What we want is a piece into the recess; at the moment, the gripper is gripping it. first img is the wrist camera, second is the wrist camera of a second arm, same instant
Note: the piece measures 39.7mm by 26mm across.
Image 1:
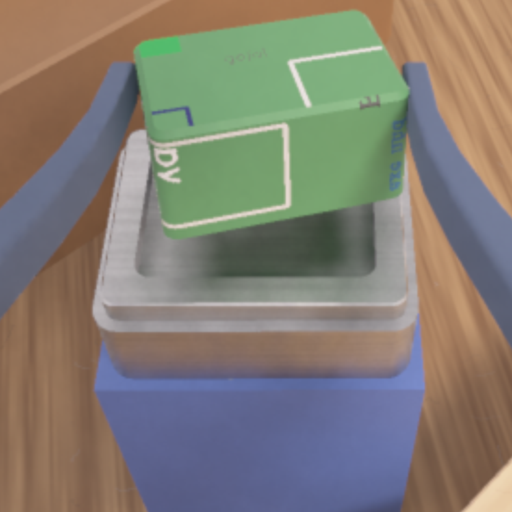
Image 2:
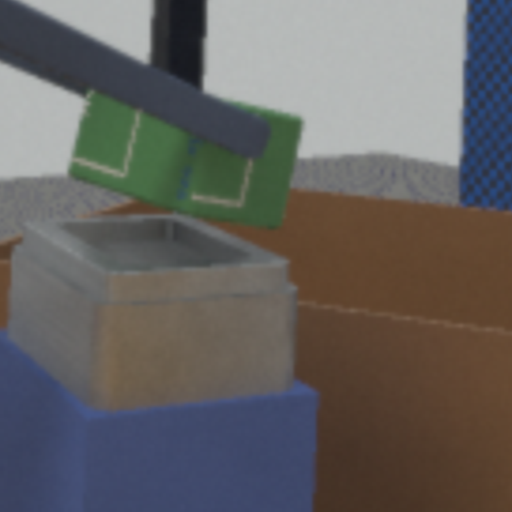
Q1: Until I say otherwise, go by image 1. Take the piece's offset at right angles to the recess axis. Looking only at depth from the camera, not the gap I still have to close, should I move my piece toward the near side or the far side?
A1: Toward the near side.
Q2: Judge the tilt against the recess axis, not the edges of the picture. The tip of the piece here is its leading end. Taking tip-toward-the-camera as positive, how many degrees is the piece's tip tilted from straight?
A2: 12 degrees
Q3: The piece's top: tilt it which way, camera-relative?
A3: Toward the camera.
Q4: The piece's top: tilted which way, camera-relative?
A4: Away from the camera.
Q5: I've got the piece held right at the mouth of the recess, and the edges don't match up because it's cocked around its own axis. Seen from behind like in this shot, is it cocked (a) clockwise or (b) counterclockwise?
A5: b
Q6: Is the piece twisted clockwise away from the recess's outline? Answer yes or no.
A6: No
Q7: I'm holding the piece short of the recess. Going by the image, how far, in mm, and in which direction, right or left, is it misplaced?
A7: 2.9 mm, right
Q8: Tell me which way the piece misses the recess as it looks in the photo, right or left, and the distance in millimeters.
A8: Right, 2.9 millimeters
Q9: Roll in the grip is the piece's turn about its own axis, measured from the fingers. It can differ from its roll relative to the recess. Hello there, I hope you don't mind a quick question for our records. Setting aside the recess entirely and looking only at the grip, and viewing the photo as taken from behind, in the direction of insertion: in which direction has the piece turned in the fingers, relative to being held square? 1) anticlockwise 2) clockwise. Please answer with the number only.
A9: 1
